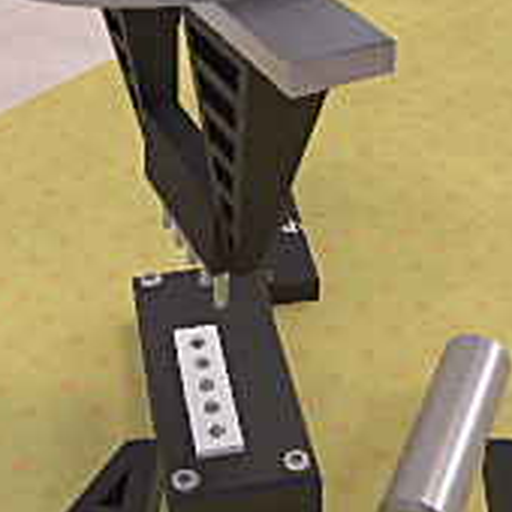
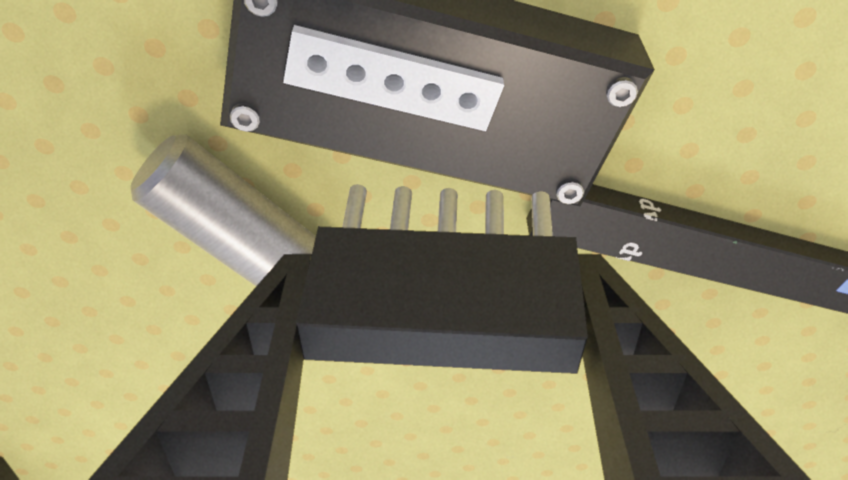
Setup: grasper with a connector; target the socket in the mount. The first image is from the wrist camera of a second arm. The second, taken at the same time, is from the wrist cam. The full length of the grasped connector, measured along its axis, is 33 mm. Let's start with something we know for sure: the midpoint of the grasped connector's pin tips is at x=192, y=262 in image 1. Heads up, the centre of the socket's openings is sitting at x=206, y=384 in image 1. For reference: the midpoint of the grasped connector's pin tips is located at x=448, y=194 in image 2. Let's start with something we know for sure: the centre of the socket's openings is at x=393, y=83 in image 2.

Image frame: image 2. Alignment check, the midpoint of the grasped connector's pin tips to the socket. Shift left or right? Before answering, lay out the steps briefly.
Leading end at x=448, y=194, socket at x=393, y=83
Gap along the axis ≈ 32.1 mm
Pushed straight in, it lands at x=445, y=97
Its miss has a component of 51.7 px right
Scale that way ≈ 4.84 px/mm
Offset = 51.7 / 4.84 = 10.7 mm
Final answer: left
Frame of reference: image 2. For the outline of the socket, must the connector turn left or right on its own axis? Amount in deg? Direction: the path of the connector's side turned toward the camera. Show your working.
Across its leading end, its midline runs from x=349, y=190 to x=548, y=198
Matched to the socket, that would run from x=351, y=170 to x=542, y=217
So it's rolled about 16° left
Final answer: 16 degrees right
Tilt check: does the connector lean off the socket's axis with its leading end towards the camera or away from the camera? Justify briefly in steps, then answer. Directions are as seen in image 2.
Leading end at x=448, y=194
30 mm back along its center line: x=440, y=332
If it were straight, that would be at x=453, y=323
The difference has a component of 9.7 px away from the camera
At about 4.51 px/mm, that's 9.7 / 4.51 = 2.2 mm
Its tail end leans asin(2.2 / 30) = 4° that way, so its leading end points towards the camera
Final answer: towards
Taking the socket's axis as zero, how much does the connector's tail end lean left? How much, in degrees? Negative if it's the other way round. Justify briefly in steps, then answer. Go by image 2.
Leading end at x=448, y=194
30 mm back along its center line: x=440, y=332
If it were straight, that would be at x=453, y=323
The difference has a component of 11.8 px left
At about 6.82 px/mm, that's 11.8 / 6.82 = 1.7 mm
Its tail end leans asin(1.7 / 30) = 3° that way, so its leading end points right
Final answer: 3
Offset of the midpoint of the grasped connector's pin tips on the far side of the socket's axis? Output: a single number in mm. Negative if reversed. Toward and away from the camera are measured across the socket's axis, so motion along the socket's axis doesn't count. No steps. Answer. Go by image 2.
3.1
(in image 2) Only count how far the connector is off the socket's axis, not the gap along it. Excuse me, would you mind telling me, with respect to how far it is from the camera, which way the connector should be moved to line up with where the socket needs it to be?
Nearer the camera
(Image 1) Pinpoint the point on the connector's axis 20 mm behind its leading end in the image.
x=194, y=197
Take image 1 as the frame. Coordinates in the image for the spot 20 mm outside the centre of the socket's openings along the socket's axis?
x=201, y=328
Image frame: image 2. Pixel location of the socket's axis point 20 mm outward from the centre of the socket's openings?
x=390, y=139
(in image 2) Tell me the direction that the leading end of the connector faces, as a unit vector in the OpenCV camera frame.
[0.06, -0.72, 0.69]
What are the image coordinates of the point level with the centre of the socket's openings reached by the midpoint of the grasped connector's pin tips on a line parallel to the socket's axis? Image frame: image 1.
x=201, y=354
